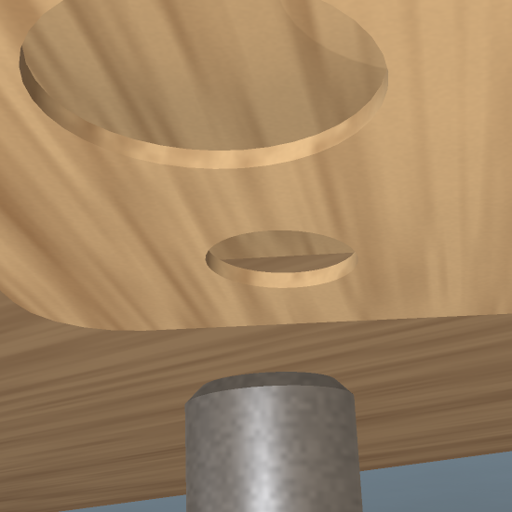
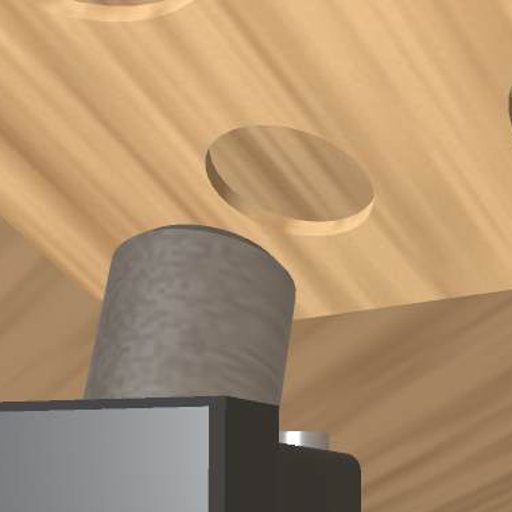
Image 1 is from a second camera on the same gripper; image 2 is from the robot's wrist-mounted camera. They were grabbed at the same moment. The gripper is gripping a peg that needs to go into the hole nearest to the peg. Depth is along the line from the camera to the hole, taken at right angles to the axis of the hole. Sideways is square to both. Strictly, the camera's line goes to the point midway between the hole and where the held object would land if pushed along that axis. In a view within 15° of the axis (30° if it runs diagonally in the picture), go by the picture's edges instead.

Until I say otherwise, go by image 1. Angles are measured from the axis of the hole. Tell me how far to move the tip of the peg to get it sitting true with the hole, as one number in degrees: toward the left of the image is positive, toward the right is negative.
-3°
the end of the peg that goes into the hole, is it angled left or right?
left
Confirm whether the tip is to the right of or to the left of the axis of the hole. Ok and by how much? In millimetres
left, 1 mm
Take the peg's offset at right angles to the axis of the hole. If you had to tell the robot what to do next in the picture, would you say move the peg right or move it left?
I'd say move it right.
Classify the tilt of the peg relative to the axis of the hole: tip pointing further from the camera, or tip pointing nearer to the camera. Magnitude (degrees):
nearer, 5 degrees
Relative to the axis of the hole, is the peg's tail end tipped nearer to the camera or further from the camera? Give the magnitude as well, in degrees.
further, 5 degrees
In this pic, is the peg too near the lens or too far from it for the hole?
Too near
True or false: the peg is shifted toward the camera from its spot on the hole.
True
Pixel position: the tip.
(269, 385)
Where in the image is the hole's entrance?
(281, 261)
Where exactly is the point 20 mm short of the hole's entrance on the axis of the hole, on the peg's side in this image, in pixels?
(280, 398)
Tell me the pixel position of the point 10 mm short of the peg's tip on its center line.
(272, 468)
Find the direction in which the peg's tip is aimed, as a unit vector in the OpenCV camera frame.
[-0.06, -0.92, 0.38]
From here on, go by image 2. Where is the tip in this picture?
(207, 265)
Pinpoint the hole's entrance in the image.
(290, 183)
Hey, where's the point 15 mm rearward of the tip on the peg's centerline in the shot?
(187, 378)
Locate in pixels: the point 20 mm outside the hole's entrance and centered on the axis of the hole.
(256, 310)
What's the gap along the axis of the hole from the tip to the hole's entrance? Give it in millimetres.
21 mm
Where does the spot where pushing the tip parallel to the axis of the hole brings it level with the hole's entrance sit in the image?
(247, 128)
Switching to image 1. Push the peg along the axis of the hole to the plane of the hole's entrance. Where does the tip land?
(271, 231)
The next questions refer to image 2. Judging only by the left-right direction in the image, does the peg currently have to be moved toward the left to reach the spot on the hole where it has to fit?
No
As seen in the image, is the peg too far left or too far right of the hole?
Too far left
